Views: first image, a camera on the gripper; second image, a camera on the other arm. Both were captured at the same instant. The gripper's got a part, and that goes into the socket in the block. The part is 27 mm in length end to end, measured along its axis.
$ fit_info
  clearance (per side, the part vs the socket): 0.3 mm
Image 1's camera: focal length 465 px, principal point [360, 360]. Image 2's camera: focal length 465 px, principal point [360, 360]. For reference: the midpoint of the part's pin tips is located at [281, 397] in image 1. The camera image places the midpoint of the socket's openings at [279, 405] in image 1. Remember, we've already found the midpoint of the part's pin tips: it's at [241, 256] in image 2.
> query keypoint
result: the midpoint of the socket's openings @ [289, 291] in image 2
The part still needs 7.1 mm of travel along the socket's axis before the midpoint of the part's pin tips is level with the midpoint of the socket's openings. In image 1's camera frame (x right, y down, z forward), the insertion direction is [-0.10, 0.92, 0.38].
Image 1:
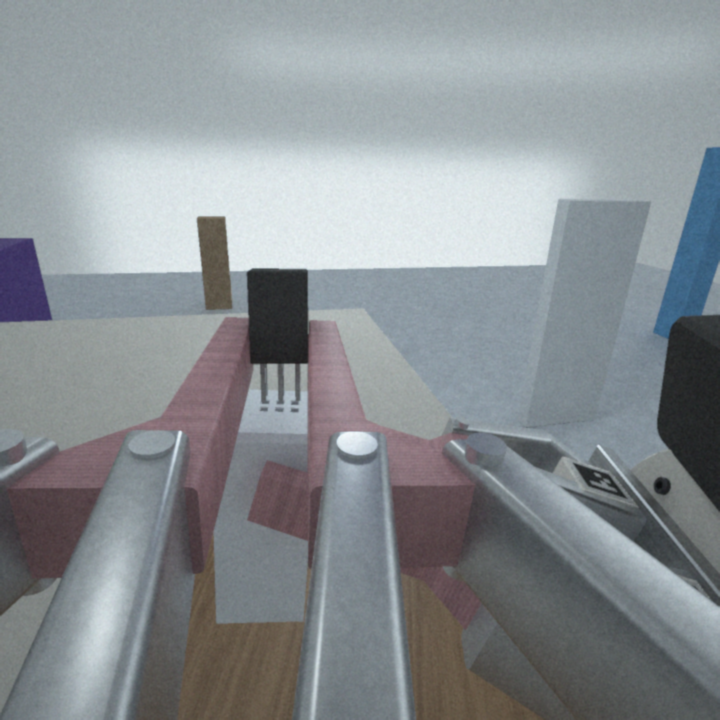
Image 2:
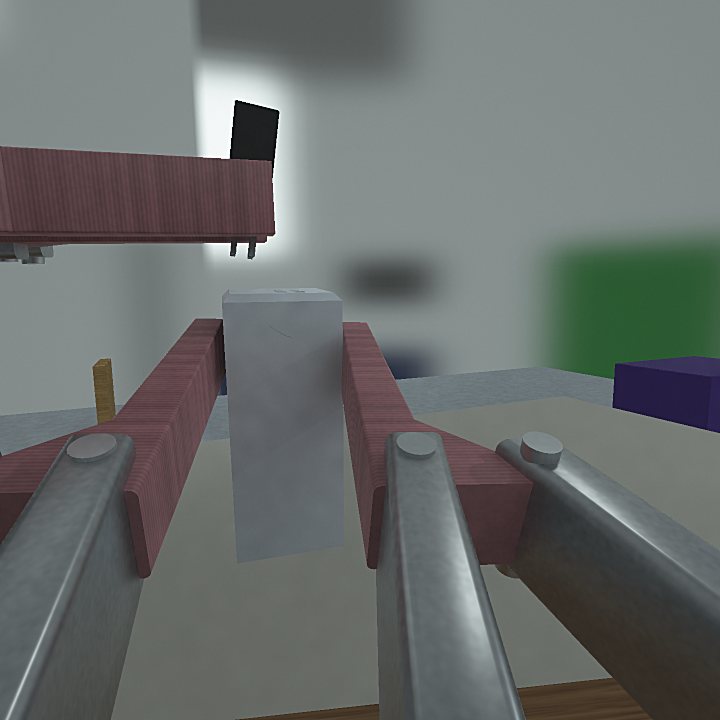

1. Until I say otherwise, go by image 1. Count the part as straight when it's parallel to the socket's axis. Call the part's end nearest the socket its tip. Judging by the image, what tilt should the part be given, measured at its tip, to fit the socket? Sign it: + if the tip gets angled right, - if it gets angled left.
-3°
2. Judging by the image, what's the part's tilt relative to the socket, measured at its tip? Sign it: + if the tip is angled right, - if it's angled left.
3°
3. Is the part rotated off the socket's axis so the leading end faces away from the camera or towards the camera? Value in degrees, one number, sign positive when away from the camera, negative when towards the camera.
-8
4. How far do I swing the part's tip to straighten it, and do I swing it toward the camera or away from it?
8°, away from the camera
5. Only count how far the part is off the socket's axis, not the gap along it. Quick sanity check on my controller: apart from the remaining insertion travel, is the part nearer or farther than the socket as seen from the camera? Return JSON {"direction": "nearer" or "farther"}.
{"direction": "nearer"}
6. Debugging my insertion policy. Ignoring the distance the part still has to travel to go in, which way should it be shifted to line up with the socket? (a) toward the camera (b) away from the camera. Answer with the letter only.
b
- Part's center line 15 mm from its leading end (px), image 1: [279, 328]
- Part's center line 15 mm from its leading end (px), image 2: [249, 178]
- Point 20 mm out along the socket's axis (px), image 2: [286, 190]
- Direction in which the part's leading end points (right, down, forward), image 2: [-0.12, 0.99, 0.10]
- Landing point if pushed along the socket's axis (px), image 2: [243, 292]
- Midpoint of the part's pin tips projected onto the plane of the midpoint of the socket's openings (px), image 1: [280, 426]
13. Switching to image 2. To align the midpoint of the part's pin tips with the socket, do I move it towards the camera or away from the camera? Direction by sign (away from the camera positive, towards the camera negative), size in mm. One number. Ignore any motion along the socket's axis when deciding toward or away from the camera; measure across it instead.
1.4
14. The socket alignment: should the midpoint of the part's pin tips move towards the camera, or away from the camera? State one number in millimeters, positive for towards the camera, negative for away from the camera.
-1.4
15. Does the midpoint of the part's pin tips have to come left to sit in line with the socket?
No
